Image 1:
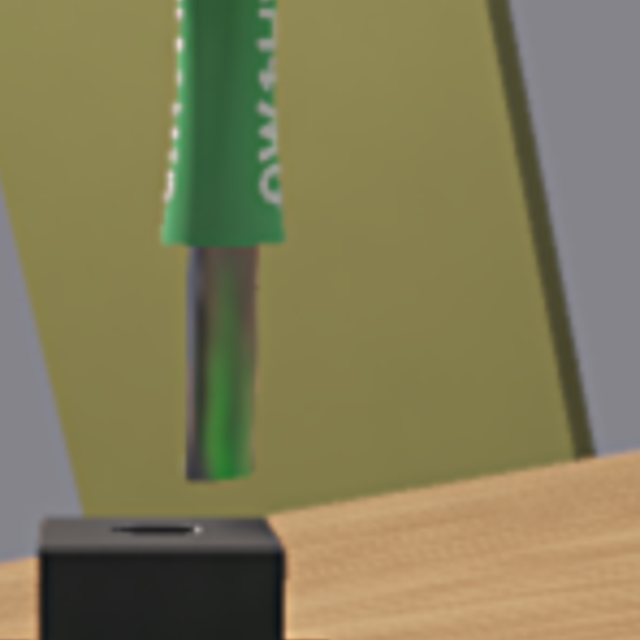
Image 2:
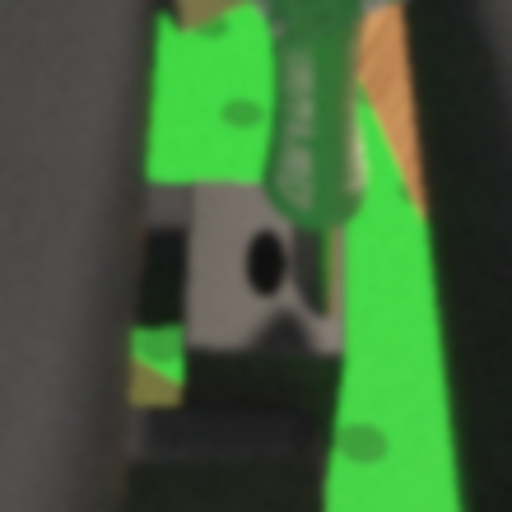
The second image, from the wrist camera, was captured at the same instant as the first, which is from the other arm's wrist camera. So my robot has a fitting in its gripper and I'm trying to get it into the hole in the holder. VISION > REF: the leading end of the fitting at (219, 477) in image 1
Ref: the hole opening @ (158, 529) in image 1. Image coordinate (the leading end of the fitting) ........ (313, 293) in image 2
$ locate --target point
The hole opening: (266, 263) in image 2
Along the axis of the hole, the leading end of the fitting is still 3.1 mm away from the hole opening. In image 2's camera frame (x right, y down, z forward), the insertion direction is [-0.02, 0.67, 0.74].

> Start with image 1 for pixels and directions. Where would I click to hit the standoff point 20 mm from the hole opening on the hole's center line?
(160, 224)
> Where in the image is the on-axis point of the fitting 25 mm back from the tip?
(225, 98)
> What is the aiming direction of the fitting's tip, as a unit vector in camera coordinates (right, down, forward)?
[0.00, 0.96, 0.28]
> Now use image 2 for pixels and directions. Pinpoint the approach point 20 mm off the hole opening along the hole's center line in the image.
(278, 122)
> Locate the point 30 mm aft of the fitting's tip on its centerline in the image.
(315, 66)
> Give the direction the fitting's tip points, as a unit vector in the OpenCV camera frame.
[0.04, 0.67, 0.74]
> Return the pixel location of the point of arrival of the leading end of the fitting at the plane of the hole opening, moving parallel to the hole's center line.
(311, 312)
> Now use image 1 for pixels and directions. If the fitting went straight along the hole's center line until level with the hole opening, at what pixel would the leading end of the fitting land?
(219, 521)
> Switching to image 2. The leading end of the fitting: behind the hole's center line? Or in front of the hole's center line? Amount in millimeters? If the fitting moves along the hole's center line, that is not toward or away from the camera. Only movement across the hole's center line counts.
in front, 4.0 mm
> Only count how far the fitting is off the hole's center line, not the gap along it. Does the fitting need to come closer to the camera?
No.
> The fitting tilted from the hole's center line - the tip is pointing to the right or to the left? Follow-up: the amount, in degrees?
right, 3.3°
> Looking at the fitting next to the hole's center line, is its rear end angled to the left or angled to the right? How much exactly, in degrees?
left, 3.3°
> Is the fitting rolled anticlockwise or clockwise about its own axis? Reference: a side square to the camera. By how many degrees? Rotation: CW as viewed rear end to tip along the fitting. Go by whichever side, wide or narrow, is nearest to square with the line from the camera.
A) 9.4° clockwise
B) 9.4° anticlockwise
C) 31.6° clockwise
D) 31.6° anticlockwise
D
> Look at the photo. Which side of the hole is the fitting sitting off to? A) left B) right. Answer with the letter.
B
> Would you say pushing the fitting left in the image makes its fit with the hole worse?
No
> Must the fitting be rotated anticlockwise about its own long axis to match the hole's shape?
no
